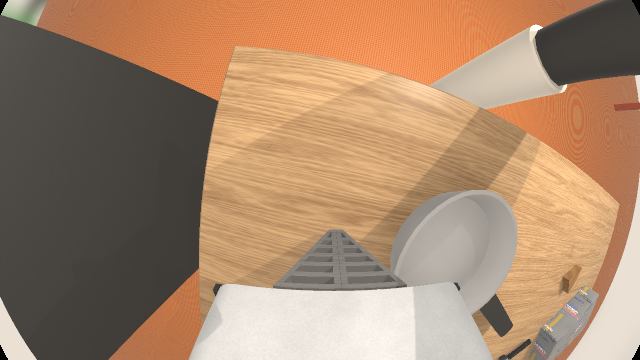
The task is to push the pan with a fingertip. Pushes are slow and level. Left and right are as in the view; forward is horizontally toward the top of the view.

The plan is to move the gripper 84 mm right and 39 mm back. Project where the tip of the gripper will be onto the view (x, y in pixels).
[428, 272]

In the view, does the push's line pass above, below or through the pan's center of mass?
Below it

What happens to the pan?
It slides, and turns counterclockwise by about 15° (seen from above).
